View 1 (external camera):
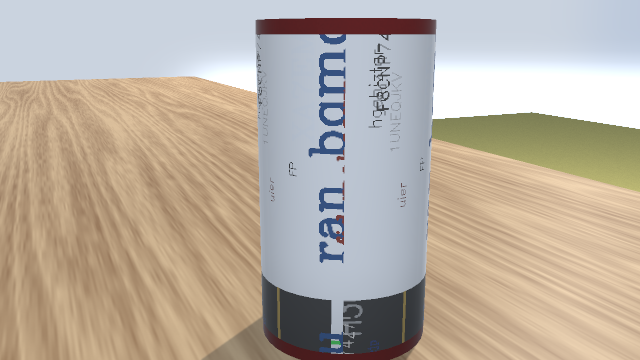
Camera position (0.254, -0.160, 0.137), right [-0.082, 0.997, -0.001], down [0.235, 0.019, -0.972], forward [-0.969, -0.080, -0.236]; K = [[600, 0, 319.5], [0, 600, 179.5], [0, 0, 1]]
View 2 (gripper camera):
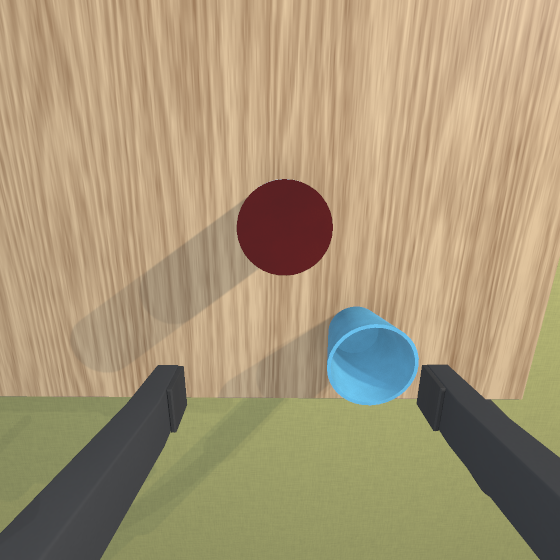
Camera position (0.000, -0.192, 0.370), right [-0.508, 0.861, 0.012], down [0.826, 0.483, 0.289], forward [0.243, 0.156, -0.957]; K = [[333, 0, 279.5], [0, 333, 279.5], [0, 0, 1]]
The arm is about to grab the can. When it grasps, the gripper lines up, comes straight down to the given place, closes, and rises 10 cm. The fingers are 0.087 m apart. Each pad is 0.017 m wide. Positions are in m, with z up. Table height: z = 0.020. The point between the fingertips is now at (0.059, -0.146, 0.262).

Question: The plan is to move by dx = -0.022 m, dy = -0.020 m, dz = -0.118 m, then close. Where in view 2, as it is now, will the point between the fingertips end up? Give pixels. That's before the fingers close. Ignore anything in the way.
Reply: (281, 246)

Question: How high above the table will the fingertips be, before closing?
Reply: 0.124 m

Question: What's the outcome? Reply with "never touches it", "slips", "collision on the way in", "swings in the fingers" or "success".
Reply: never touches it

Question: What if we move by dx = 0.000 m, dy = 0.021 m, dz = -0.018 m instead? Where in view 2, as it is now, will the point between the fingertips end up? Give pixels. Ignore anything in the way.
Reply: (341, 381)

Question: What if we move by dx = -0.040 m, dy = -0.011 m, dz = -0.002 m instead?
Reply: (334, 279)

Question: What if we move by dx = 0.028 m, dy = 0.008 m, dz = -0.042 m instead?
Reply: (282, 384)

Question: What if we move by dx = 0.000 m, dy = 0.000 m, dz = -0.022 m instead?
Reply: (298, 355)

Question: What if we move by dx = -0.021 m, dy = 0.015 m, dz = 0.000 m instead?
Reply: (368, 360)

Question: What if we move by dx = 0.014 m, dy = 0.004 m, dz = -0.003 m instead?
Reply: (292, 410)

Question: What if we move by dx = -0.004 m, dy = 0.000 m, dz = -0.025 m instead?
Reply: (303, 344)

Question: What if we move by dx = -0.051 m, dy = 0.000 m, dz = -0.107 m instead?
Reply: (331, 226)
